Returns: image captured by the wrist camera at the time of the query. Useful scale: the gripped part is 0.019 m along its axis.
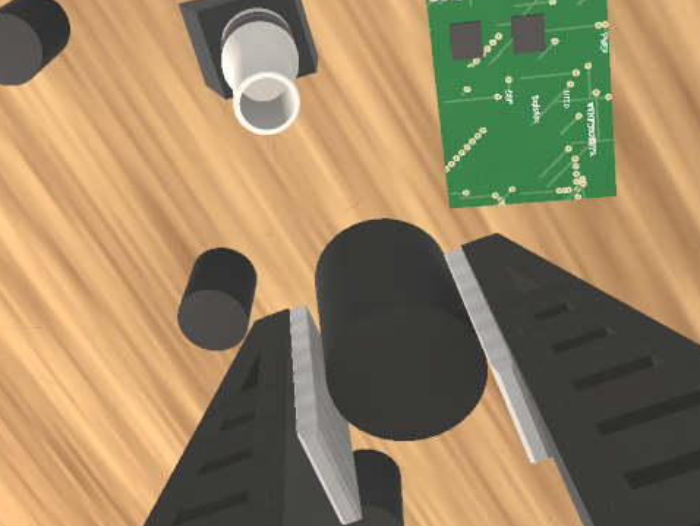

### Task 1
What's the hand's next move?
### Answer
Swing the gripped part's back end 3° to the right, pivoting on its leading end. Move the gripped part 10 mm to the left and 14 mm nearer to the camera. Then slide it straight on.
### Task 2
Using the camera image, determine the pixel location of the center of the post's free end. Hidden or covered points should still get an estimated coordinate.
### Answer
(267, 103)
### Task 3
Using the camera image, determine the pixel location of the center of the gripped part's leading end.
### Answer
(381, 277)
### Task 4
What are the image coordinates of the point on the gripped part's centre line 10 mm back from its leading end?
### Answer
(393, 324)
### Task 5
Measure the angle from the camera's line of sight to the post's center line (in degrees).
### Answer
21
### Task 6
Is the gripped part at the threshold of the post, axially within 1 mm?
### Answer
no
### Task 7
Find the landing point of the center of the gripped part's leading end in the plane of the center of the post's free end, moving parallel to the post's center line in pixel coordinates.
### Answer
(339, 158)
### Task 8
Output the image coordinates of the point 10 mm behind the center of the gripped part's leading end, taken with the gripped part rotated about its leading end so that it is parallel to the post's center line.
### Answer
(397, 323)
